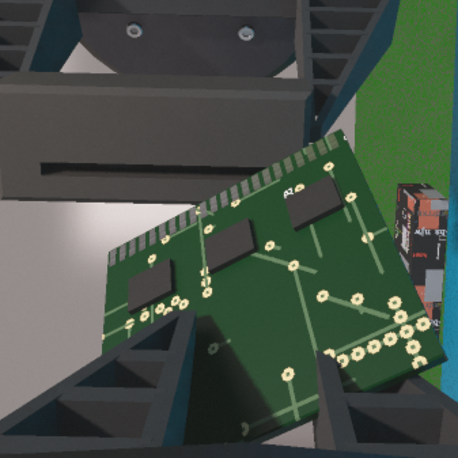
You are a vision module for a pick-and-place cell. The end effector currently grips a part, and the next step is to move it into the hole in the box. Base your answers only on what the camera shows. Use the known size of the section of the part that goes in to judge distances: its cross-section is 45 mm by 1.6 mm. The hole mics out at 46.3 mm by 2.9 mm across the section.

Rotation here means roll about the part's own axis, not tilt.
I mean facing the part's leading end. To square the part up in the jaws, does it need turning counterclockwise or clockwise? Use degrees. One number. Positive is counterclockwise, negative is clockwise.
30.2
